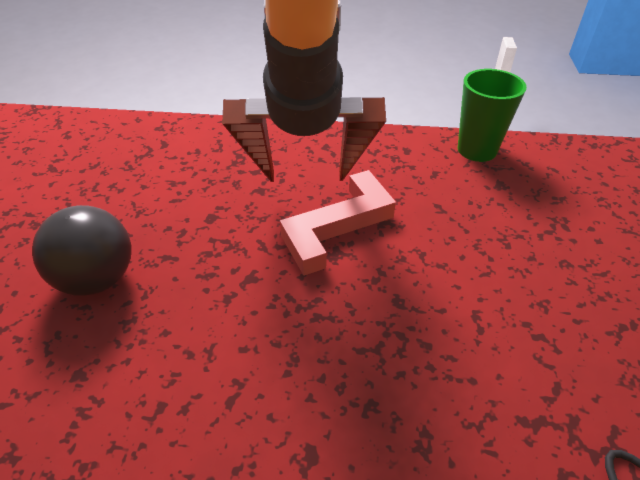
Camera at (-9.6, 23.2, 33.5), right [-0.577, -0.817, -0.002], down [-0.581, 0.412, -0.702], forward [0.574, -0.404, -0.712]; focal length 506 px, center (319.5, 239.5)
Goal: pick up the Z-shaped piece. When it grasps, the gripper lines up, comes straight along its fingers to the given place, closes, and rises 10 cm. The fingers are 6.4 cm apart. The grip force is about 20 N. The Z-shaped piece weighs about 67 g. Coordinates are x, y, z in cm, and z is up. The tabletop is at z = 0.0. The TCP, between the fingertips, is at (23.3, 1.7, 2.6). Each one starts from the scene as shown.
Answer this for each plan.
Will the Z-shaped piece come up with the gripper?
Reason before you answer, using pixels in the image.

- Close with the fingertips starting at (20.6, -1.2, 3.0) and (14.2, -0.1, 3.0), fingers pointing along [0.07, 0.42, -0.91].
Open fingertips: (346, 176) and (380, 217)
Their height above the table: 3.0 cm
Way in: clear.
Between the pads: nothing. They close 0.8 cm short of it.
Answer: No.

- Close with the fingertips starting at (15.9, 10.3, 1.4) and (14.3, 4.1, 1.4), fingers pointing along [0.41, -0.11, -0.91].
Open fingertips: (271, 268) and (341, 249)
Their height above the table: 1.4 cm
Way in: clear.
The fingers overlap it by 0.8 cm from their tips.
Width at the pads: 2.1 cm
Once gripped, the pads press on it head-on.
Weight: about 67 g
Center of mass: (338, 218)
The pads can hold that.
Answer: Yes.

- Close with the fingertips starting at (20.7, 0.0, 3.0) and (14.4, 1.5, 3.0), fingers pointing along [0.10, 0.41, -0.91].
Open fingertips: (336, 180) and (364, 223)
Their height above the table: 3.0 cm
Way in: clear.
Between the pads: nothing. They close 0.8 cm short of it.
Answer: No.
